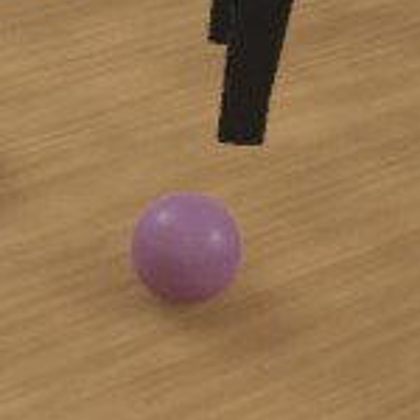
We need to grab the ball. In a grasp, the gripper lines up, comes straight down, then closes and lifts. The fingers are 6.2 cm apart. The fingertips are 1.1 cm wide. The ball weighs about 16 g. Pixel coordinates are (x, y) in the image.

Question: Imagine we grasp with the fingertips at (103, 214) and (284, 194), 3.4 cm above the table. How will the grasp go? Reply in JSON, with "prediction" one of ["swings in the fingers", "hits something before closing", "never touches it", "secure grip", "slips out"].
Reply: {"prediction": "slips out"}
